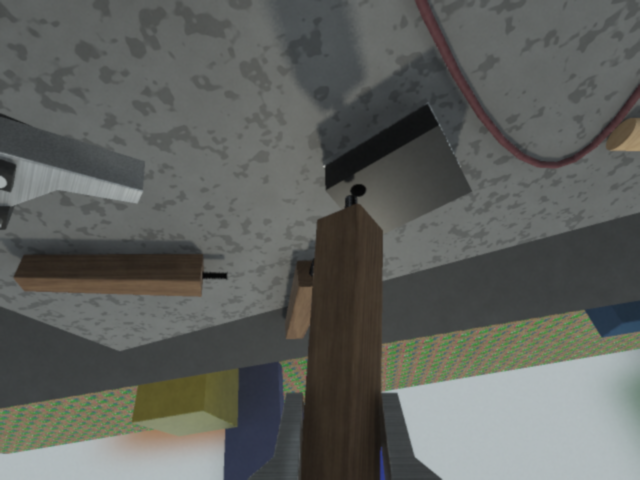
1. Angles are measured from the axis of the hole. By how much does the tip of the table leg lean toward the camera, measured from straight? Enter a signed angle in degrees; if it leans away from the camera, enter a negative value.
8°
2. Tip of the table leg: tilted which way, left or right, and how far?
7° to the right
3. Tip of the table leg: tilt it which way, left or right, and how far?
7° to the left
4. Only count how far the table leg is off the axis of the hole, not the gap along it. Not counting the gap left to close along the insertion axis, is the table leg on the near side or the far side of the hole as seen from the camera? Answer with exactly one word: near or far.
near
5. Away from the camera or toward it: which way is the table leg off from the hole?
toward
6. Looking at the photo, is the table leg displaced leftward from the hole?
Yes
